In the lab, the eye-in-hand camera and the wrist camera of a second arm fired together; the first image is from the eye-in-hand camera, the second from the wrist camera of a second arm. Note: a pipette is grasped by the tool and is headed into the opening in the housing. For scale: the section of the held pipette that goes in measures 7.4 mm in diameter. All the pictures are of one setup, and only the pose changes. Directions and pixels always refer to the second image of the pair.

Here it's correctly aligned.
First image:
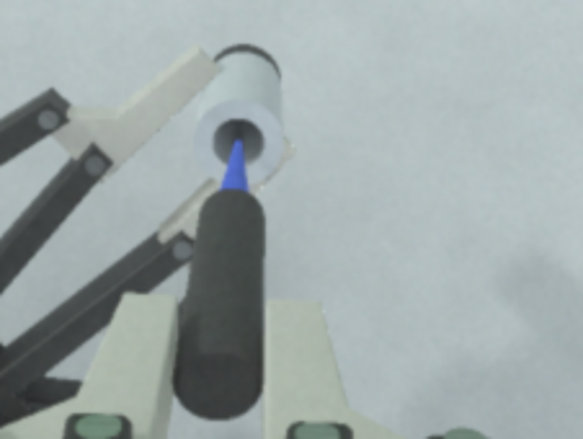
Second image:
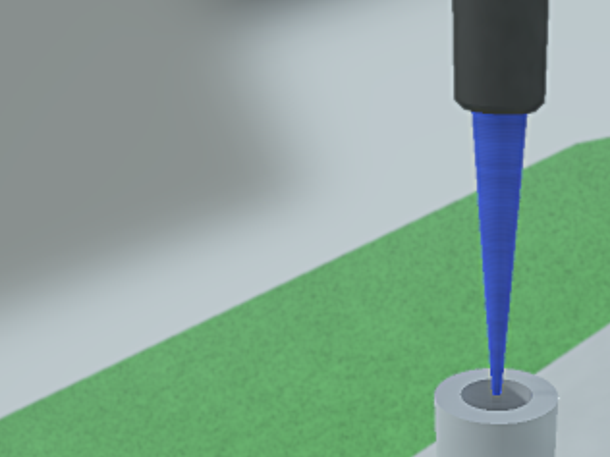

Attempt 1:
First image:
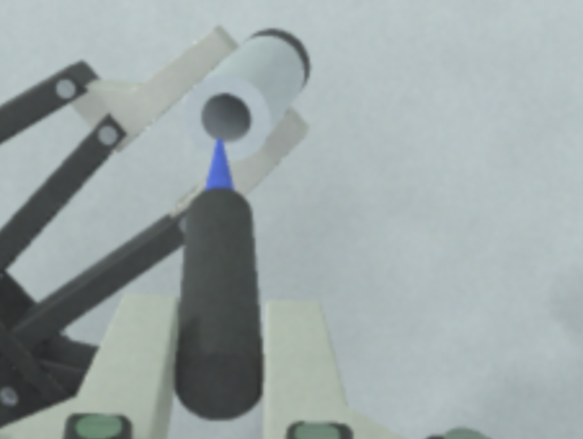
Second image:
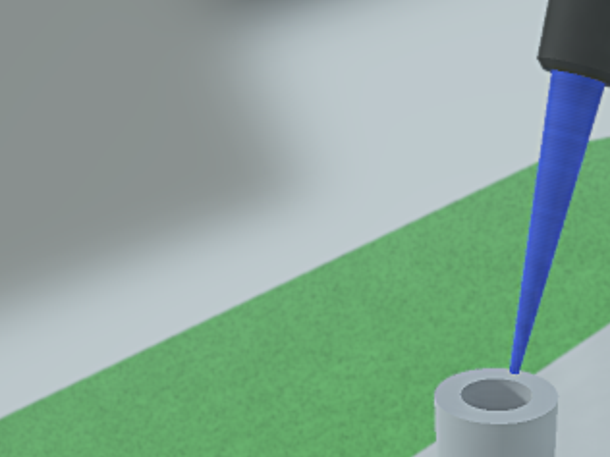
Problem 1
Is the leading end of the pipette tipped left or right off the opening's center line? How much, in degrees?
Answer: 11 deg left

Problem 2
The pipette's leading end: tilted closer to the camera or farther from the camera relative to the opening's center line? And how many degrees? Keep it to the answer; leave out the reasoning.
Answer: 10 deg closer

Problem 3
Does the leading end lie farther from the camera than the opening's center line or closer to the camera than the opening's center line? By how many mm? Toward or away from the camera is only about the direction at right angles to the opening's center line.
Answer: 2.8 mm closer

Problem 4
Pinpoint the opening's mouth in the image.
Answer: (496, 394)

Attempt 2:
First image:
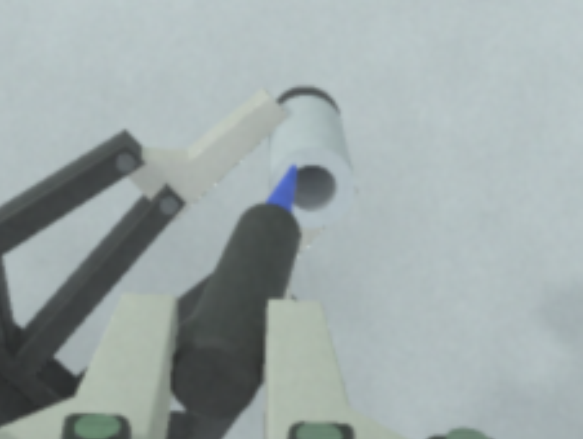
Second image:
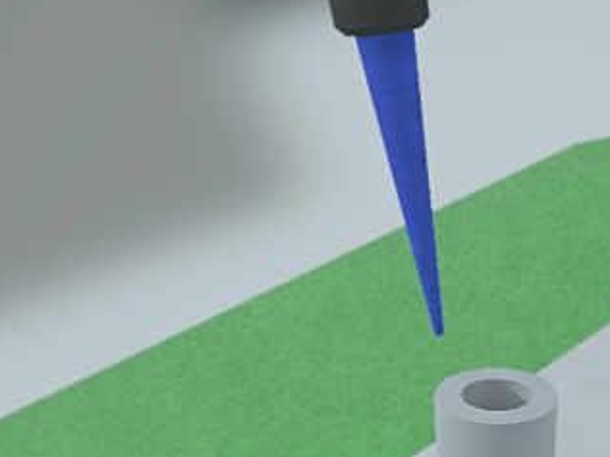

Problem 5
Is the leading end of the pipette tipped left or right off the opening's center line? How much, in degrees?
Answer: 8 deg right

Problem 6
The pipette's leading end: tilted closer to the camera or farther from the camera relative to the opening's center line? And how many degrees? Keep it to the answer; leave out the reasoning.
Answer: 3 deg farther

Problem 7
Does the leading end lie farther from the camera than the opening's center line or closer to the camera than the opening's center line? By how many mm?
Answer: 2.9 mm farther

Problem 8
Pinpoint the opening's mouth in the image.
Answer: (496, 394)

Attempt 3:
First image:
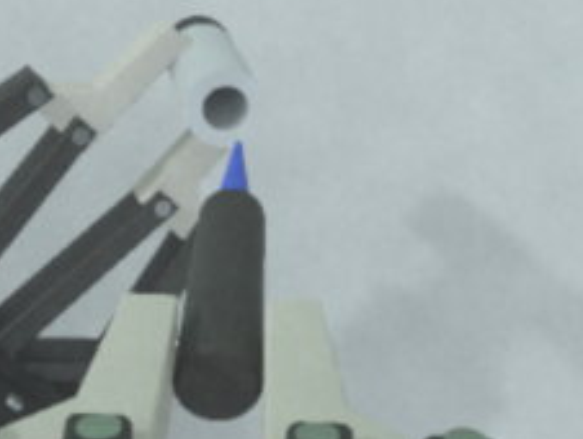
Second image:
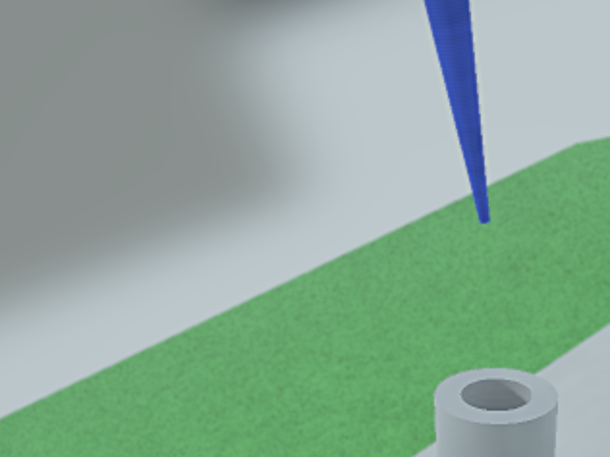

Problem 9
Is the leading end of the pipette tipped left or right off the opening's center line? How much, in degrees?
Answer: 10 deg right

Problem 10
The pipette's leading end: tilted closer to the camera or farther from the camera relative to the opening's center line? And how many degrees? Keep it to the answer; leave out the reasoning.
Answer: 6 deg farther

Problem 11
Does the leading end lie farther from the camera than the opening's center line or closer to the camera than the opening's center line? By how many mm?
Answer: 0.0 mm

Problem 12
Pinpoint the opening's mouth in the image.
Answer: (496, 394)

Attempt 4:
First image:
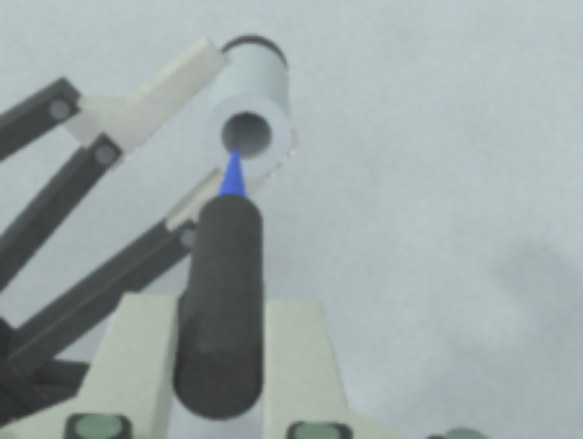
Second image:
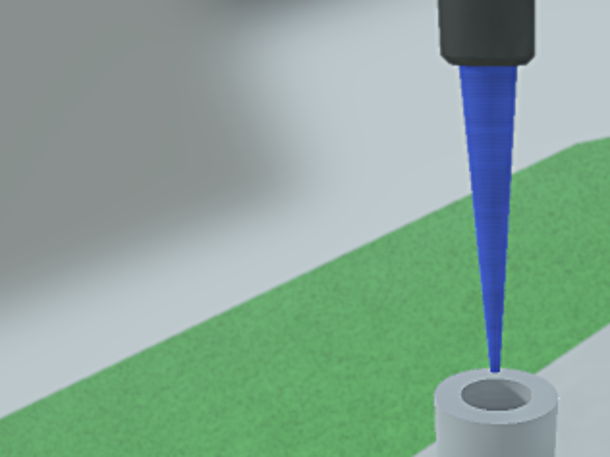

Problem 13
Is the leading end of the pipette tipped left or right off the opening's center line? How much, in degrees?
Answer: 2 deg right

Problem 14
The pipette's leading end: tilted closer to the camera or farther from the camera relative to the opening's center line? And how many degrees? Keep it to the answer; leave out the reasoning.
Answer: 2 deg closer

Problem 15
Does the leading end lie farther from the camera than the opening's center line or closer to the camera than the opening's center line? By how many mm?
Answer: 3.0 mm closer

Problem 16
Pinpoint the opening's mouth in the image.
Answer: (496, 394)

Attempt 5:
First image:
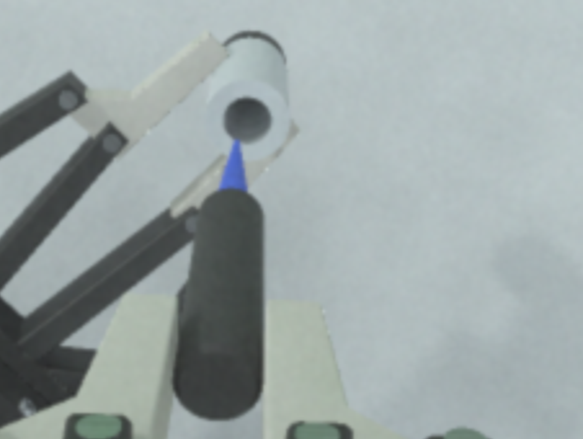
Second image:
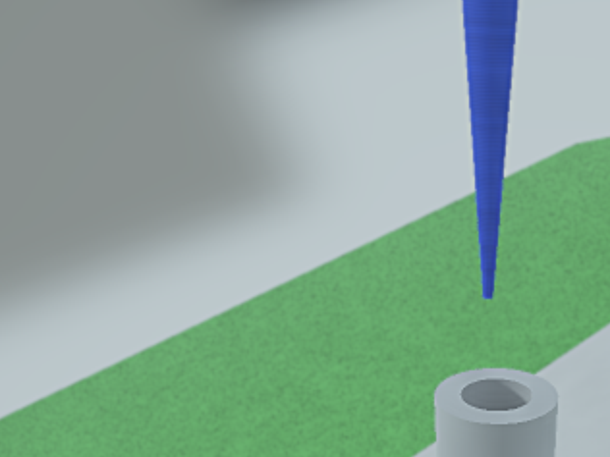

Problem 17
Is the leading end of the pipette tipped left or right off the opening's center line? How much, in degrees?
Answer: 0 deg

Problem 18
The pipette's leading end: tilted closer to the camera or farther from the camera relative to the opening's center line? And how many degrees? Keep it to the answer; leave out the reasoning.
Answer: 0 deg

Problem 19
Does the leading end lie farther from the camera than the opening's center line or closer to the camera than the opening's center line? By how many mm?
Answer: 1.3 mm closer

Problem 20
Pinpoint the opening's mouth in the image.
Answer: (496, 394)
